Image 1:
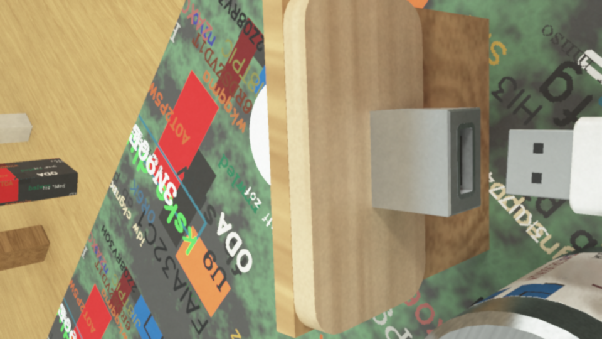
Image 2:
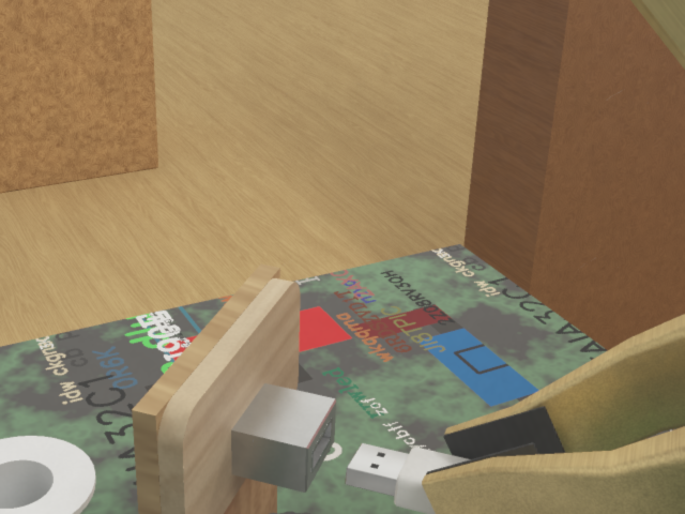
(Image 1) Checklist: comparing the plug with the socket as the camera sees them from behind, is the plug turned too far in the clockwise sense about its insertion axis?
Yes
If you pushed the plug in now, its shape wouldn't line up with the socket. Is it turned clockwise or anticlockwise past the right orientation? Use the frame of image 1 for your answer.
It's turned clockwise past it.
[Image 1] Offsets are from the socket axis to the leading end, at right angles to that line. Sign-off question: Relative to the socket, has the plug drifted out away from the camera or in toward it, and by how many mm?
Out away from the camera, 2.9 mm
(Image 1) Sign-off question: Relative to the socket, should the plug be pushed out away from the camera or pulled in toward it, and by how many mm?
In toward the camera, 2.9 mm
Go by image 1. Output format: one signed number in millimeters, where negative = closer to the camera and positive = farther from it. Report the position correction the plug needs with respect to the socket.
-2.9
